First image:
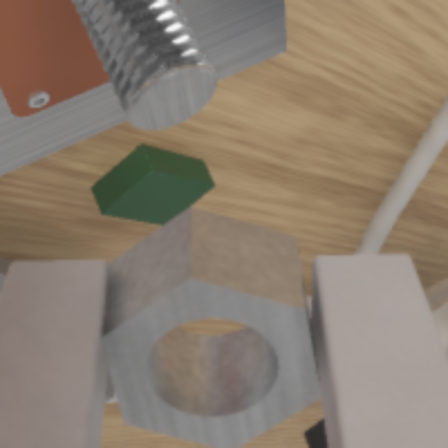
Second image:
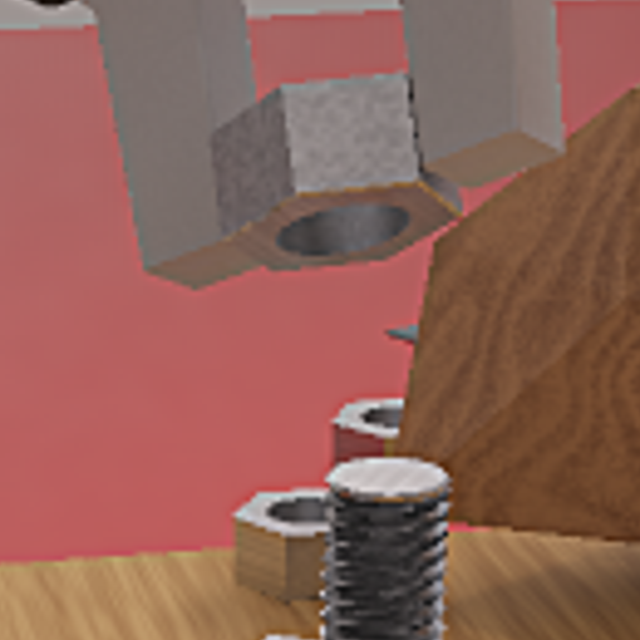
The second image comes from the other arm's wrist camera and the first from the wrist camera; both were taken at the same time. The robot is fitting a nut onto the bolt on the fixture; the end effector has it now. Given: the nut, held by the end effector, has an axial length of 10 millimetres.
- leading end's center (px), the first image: (210, 289)
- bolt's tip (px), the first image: (174, 101)
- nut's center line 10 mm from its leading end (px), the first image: (212, 366)
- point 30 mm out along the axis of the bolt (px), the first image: (291, 338)
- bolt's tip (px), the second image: (388, 475)
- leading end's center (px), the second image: (343, 230)
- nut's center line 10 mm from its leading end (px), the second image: (329, 124)
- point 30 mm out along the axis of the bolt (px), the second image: (400, 147)
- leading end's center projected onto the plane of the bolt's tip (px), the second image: (336, 467)
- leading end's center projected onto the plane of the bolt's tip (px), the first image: (131, 117)
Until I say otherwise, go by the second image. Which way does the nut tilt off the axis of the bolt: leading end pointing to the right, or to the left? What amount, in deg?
9.1° right
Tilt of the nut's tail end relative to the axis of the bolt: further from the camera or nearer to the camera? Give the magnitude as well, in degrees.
32.5° further
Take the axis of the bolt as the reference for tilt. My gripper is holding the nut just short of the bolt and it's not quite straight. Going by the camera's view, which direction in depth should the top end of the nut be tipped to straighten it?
Toward the camera
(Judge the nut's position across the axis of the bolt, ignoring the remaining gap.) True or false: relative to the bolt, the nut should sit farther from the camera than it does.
False
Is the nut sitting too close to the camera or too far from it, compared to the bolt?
Too far
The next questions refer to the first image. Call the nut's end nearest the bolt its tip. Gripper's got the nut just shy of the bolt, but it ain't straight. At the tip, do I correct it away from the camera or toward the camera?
Toward
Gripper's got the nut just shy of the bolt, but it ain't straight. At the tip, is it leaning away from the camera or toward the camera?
Away
